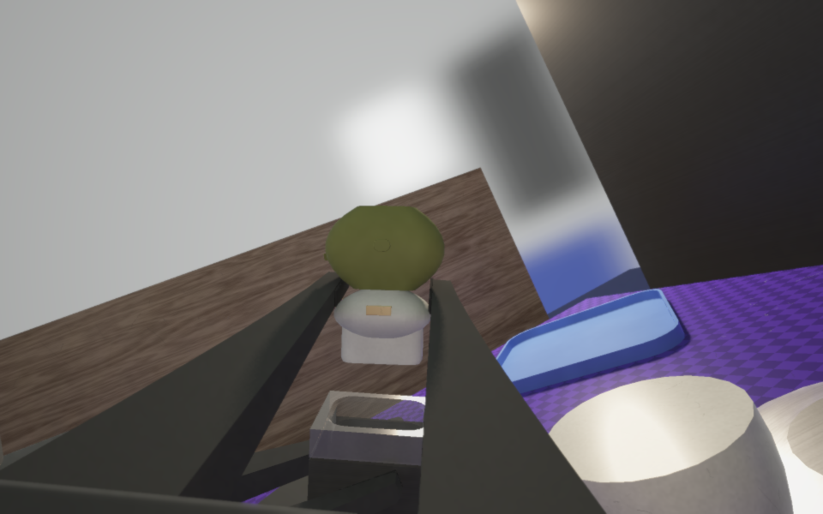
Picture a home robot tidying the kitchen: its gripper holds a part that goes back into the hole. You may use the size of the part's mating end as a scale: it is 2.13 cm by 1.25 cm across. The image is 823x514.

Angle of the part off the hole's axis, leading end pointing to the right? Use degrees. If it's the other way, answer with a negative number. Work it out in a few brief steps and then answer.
Leading end at [382, 359]
30 mm back along its center line: [386, 248]
If it were straight, that would be at [389, 249]
The difference has a component of 3.0 px to the left
At about 3.75 px/mm, that's 3.0 / 3.75 = 0.8 mm
Its back end leans asin(0.8 / 30) = 2° that way, so its leading end points to the right
Answer: 2

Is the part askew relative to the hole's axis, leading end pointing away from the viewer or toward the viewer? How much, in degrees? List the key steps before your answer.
If it were straight, the part would be seen about 70° from end-on
It's seen about 79° from end-on
Its back end leans 79 - 70 = 9° away from the viewer, so its leading end points toward the viewer
Answer: 9° toward

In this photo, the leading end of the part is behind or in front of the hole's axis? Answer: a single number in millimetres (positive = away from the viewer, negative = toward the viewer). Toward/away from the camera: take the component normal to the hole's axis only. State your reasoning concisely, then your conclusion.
Leading end at [382, 359], hole at [379, 412]
Gap along the axis ≈ 13.8 mm
Pushed straight in, it lands at [380, 407]
Its miss has a component of 4.4 px away from the viewer
Scale that way ≈ 1.71 px/mm
Offset = 4.4 / 1.71 = 2.6 mm
Answer: 2.6

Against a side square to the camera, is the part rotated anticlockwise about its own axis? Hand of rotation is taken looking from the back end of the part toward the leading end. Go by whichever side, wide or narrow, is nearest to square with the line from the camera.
no

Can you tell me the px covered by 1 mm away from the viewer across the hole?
1.7

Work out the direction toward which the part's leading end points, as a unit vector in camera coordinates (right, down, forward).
[-0.03, 1.00, -0.03]
